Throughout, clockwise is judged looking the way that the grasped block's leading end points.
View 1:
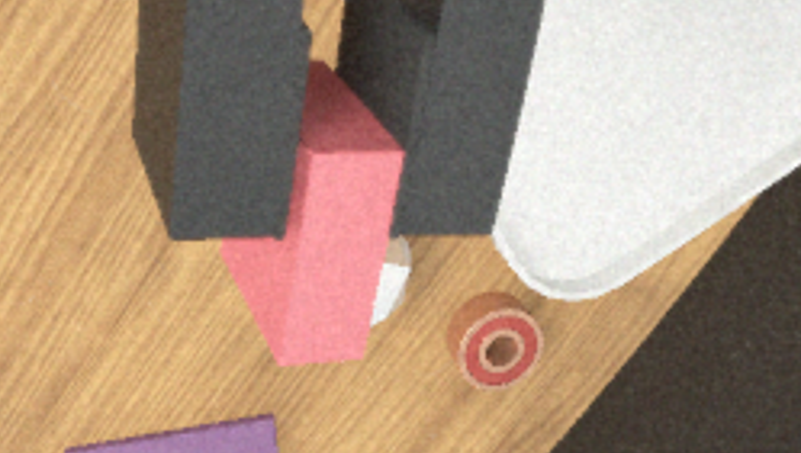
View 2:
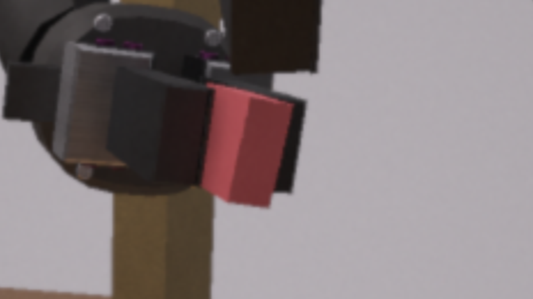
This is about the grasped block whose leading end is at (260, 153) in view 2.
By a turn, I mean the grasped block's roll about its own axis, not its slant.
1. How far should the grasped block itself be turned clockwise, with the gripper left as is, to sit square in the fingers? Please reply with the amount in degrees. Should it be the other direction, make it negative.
4
